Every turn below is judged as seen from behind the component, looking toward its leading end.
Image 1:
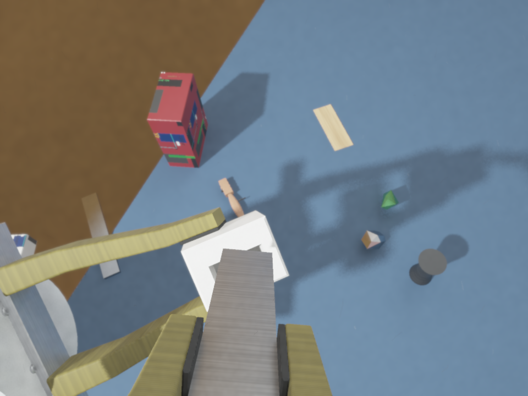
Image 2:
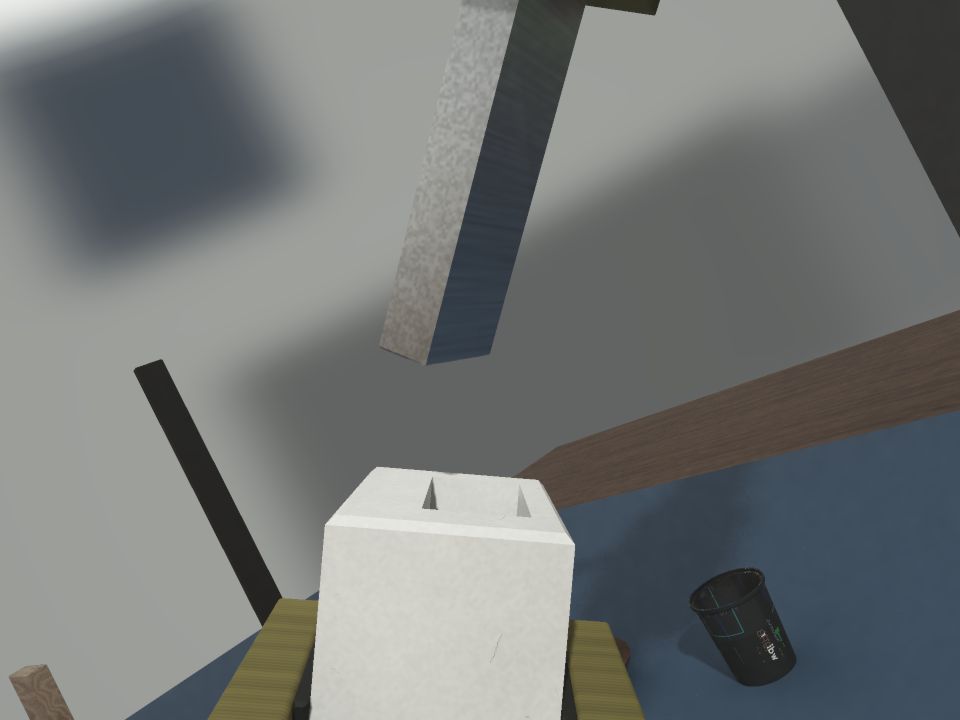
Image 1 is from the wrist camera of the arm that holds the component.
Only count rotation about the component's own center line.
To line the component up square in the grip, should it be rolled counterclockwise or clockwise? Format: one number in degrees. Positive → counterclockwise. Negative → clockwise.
0
